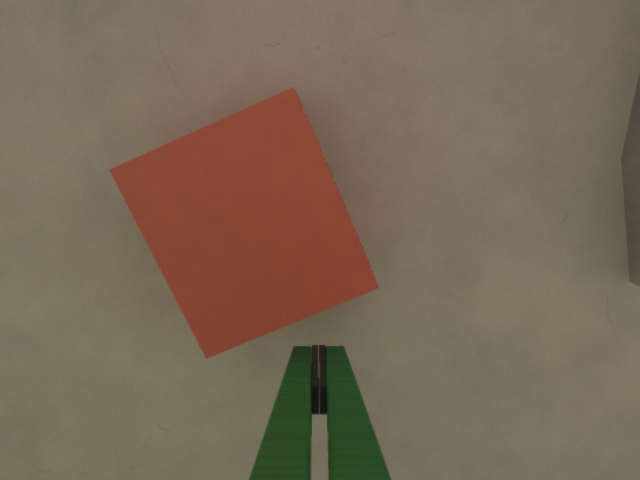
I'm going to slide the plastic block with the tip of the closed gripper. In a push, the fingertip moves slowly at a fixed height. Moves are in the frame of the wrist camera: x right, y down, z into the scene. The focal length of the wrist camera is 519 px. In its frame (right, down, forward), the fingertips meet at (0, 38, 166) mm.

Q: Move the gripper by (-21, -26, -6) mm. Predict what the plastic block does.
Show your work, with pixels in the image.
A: The push goes from (318, 357) to (251, 276).
In the image, it goes mostly up.
The center of mass is at (254, 220).
The push's line passes left of the center of mass.
Pushing up, left of the center of mass, turns it clockwise.
Answer: It slides, and turns clockwise by about 20° (seen from above).
